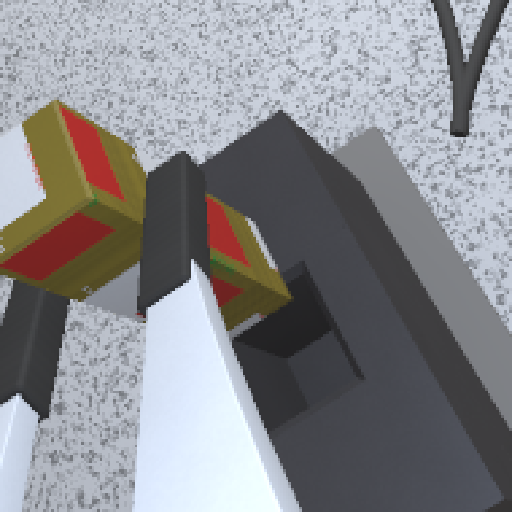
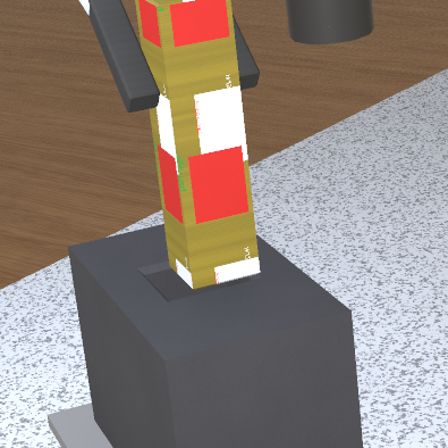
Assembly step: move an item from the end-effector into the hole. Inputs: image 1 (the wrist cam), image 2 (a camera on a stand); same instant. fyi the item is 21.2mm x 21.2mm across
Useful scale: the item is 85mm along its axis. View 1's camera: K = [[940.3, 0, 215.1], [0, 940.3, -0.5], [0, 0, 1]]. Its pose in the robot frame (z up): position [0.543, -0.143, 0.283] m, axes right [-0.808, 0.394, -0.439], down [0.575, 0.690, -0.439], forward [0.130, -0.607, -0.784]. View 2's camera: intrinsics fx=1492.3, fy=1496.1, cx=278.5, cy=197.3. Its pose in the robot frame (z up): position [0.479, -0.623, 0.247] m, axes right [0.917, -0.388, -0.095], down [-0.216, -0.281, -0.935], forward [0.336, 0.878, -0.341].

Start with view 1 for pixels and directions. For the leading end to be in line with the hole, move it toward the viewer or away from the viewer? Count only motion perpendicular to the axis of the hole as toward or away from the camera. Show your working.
View 1: leading end at (237, 284), hole at (278, 352)
View 2: leading end at (214, 270), hole at (198, 273)
Let g be the gap along the axis, d the offset away from view 1's camera, and s the offset downward in view 1
s ≈ -10.5 mm
In view 1 it looks 13.9 mm out along the axis: 0.41 g + 0.91 d + 0.05 s = 13.9
In view 2 it looks 0.0 mm out along the axis: 0.92 g - 0.21 d + 0.32 s = 0.0
Solving: g = 6.6 mm, d = 12.9 mm
Answer: toward

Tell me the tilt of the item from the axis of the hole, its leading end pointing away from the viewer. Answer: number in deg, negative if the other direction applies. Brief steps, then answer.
If it were straight, the item would be seen about 28° from end-on
It's seen about 28° from end-on
Its tail end leans 28 - 28 = 0°
Answer: 0
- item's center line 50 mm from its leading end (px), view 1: (129, 232)
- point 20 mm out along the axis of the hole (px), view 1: (242, 339)
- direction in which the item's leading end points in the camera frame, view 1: [0.44, 0.44, 0.78]
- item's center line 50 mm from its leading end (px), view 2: (195, 110)
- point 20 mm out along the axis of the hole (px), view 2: (190, 212)
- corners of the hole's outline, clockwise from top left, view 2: (144, 269), (223, 249), (254, 277), (171, 298)
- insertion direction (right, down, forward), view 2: [0.09, 0.94, 0.34]
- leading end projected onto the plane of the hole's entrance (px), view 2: (216, 291)
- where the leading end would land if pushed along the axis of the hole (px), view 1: (248, 289)

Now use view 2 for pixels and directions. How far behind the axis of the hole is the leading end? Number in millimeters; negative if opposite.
-15.8

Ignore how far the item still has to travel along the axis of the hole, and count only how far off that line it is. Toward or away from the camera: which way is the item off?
Toward the camera
